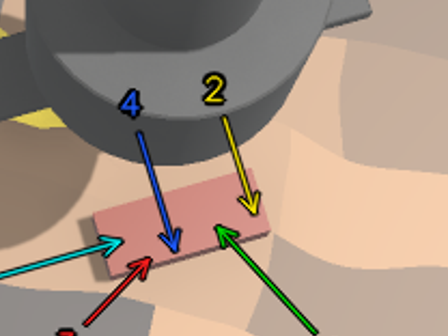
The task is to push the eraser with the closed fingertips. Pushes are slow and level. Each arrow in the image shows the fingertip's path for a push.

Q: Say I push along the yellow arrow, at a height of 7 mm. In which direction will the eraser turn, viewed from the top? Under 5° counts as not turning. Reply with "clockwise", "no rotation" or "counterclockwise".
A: clockwise
